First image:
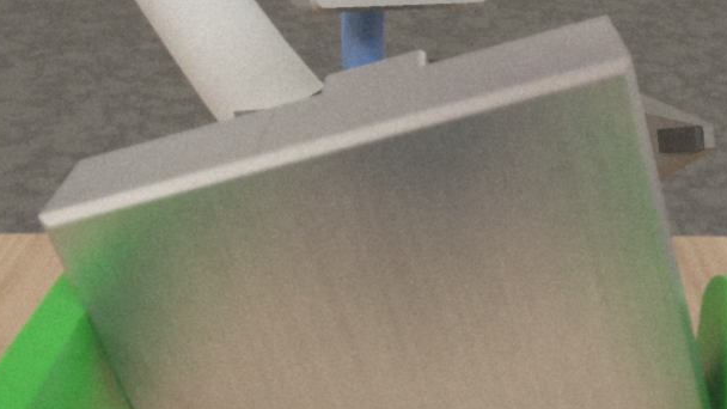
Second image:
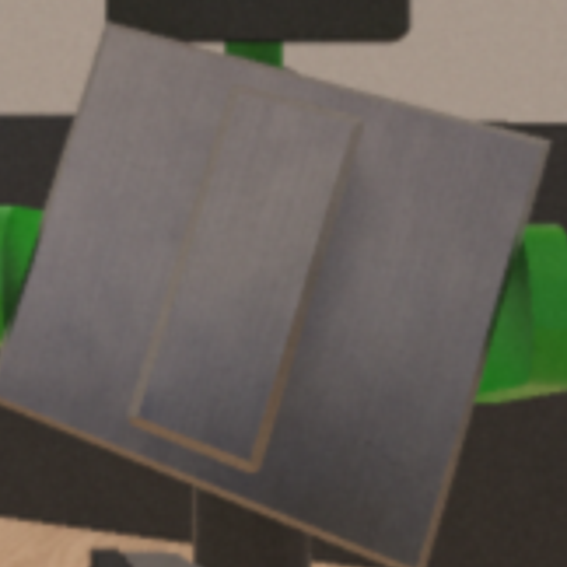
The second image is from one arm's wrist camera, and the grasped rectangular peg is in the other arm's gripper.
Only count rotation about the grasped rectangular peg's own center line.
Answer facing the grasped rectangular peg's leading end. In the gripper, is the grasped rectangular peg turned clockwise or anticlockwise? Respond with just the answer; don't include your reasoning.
Clockwise
